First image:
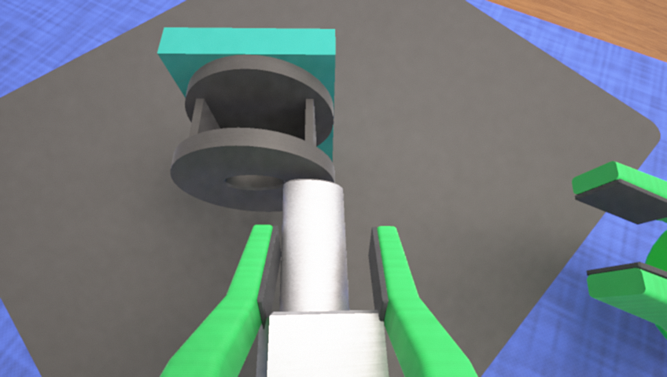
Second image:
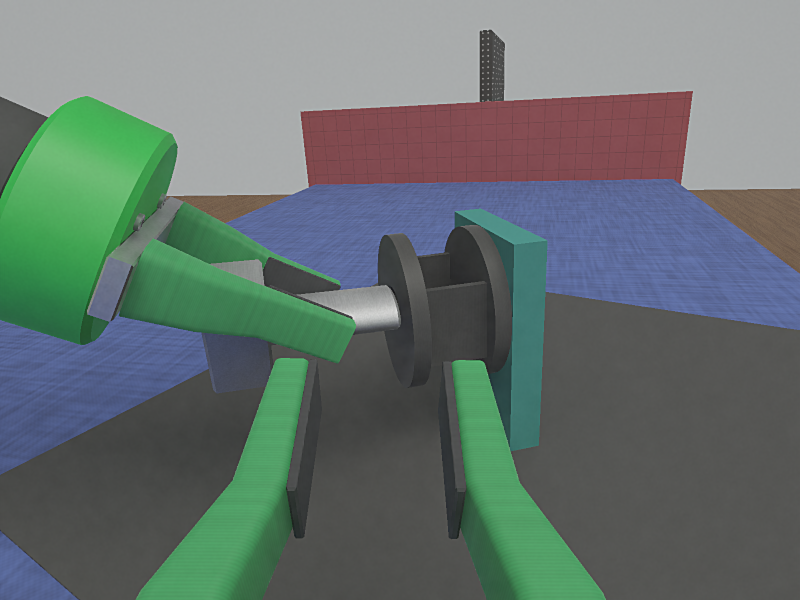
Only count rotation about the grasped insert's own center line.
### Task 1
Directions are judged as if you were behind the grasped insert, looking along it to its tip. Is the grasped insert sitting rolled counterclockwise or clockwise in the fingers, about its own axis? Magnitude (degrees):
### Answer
Clockwise, 16°
